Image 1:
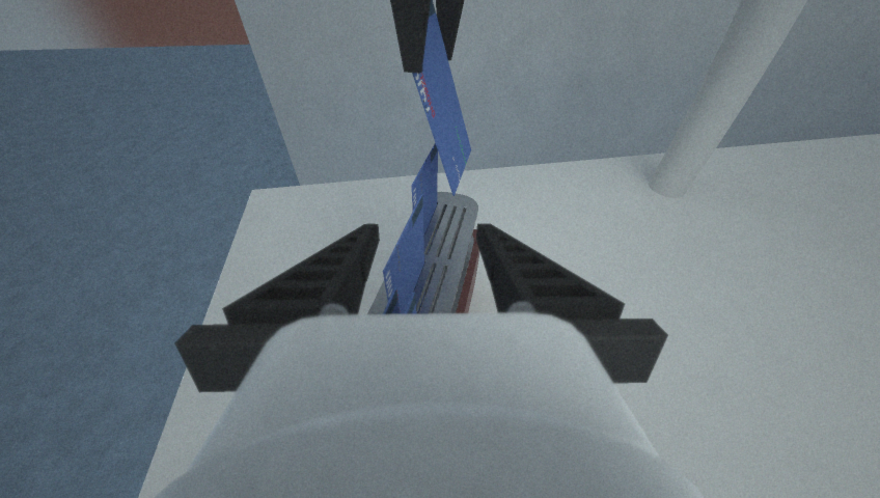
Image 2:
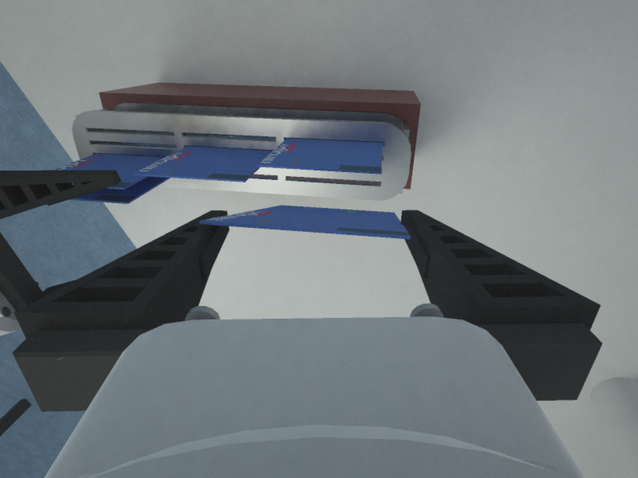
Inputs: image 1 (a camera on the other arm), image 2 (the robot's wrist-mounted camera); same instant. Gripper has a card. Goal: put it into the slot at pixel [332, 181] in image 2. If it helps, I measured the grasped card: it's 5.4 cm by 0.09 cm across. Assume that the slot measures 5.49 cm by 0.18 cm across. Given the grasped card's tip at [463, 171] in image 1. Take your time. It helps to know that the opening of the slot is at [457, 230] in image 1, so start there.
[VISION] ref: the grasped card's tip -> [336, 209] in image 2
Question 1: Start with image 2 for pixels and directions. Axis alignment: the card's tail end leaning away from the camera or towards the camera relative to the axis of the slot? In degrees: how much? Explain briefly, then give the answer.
Tip at [336, 209]
50 mm back along its center line: [321, 218]
If it were straight, that would be at [320, 263]
The difference has a component of 39.3 px towards the camera
At about 2.48 px/mm, that's 39.3 / 2.48 = 15.8 mm
Its tail end leans asin(15.8 / 50) = 18° that way, so its tip points away from the camera
Answer: towards, 18°
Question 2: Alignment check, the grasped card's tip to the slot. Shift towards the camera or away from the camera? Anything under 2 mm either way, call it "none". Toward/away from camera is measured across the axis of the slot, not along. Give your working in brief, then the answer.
Image 2: tip at [336, 209], slot at [332, 181]
Image 1: tip at [463, 171], slot at [457, 230]
Let g be the gap along the axis, d the offset away from image 2's camera, and s the offset to the right in image 2
s ≈ 7.0 mm
In image 2 it looks 11.6 mm out along the axis: 0.34 g + 0.94 d - 0.04 s = 11.6
In image 1 it looks 37.1 mm out along the axis: 0.74 g - 0.3 d + 0.6 s = 37.1
Solving: g = 43.2 mm, d = -3.0 mm
Answer: away
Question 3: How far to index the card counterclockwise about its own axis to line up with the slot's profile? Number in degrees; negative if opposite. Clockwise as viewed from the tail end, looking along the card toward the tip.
0
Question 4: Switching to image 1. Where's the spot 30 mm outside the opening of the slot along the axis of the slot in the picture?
[460, 195]
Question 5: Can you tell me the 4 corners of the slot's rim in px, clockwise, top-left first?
[463, 207], [466, 207], [450, 258], [447, 257]
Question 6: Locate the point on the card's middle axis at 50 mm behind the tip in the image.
[438, 87]
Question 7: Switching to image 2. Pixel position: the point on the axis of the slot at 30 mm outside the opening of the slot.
[325, 200]
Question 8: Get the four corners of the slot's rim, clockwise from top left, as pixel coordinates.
[287, 177], [379, 182], [379, 185], [287, 179]
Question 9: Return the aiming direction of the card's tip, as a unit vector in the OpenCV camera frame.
[0.12, -0.14, 0.98]
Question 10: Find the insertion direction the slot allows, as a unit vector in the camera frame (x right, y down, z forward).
[0.14, -0.46, 0.88]
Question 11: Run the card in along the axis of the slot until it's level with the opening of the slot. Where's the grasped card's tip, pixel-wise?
[345, 180]
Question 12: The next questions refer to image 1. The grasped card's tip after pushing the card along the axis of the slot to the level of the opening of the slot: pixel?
[458, 223]
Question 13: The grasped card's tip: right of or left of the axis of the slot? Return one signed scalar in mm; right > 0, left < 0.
0.3
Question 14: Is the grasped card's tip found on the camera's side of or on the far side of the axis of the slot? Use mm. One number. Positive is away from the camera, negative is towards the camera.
7.7
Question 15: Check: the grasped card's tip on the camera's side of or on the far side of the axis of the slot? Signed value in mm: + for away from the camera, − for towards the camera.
7.7
